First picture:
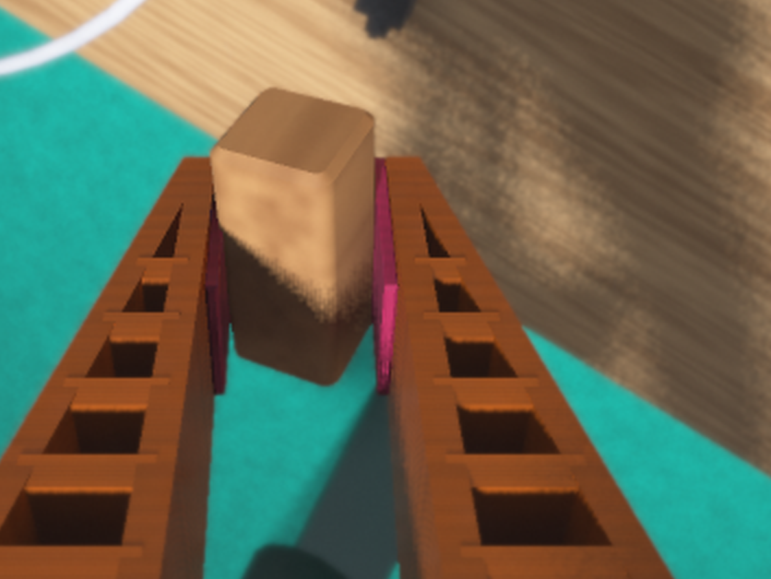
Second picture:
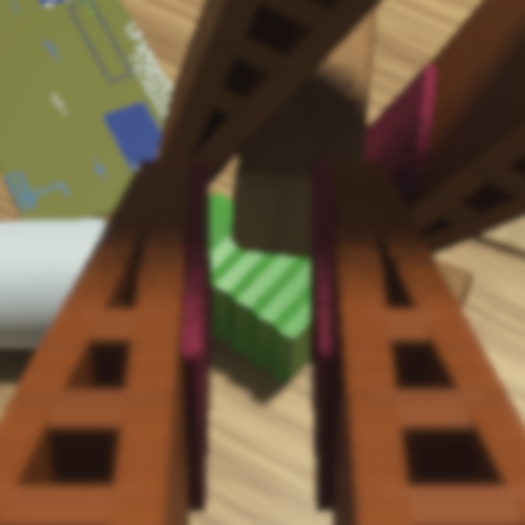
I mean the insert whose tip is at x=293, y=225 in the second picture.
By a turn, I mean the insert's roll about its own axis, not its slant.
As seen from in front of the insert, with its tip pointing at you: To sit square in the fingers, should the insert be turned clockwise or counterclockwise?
clockwise
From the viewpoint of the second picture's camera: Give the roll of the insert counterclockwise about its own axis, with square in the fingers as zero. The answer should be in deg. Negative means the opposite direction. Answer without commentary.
25.6
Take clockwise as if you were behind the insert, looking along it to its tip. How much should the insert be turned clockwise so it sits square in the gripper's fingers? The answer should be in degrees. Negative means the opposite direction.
-25.6
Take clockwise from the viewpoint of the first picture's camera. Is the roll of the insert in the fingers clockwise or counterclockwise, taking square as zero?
clockwise
